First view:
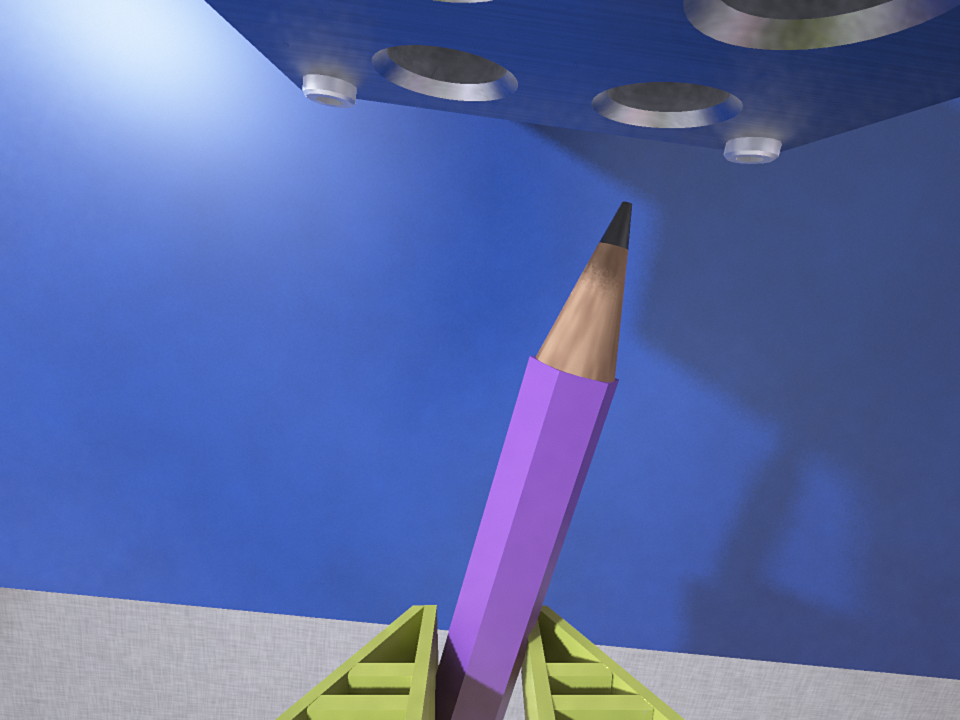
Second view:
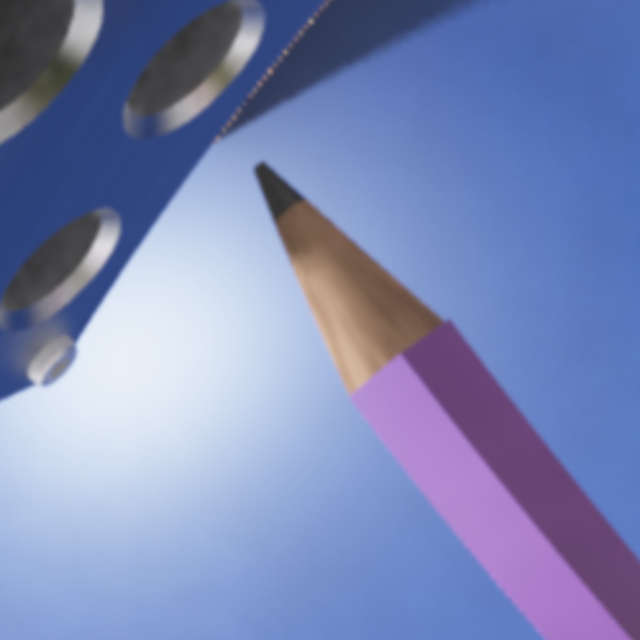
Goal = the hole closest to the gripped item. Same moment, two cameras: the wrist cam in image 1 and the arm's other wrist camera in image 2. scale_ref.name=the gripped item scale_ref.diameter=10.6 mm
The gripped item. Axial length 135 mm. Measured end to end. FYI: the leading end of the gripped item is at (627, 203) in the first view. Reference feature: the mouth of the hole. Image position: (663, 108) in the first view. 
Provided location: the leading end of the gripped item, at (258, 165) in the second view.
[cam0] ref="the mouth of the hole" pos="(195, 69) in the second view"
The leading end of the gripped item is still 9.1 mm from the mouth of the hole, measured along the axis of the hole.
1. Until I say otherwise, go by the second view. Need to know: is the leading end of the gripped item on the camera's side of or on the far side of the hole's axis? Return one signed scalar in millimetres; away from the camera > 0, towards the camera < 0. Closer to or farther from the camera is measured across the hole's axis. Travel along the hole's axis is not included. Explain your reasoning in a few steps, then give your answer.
The second view: leading end at (258, 165), hole at (195, 69)
The first view: leading end at (627, 203), hole at (663, 108)
Let g be the gap along the axis, d the offset away from the second view's camera, and s the offset downward in the second view
s ≈ 1.4 mm
In the second view it looks 8.7 mm out along the axis: 0.91 g + 0.42 d = 8.7
In the first view it looks -1.7 mm across the axis (right is positive): -0.65 d - 0.76 s = -1.7
Solving: g = 9.1 mm, d = 1.0 mm
So: 1.0

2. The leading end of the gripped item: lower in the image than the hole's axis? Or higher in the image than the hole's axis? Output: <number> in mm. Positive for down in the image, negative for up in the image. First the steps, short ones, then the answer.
Leading end at (258, 165), hole at (195, 69)
Gap along the axis ≈ 9.1 mm
Pushed straight in, it lands at (186, 86)
Its miss has a component of 18.1 px down in the image
Scale that way ≈ 13.07 px/mm
Offset = 18.1 / 13.07 = 1.4 mm
So: 1.4

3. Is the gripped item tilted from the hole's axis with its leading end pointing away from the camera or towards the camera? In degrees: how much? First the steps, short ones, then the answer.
If it were straight, the gripped item would be seen about 72° from end-on
It's seen about 73° from end-on
Its rear end leans 73 - 72 = 1° away from the camera, so its leading end points towards the camera
So: 1° towards

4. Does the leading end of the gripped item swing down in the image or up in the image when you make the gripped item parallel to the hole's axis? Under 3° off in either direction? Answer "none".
Down
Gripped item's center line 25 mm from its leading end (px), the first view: (557, 422)
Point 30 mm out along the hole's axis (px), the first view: (606, 395)
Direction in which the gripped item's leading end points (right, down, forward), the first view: [0.26, -0.94, -0.21]
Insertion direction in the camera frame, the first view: [0.12, -0.96, -0.25]
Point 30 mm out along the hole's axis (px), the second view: (461, 347)
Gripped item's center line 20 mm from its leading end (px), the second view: (412, 378)
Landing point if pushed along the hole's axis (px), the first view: (645, 107)
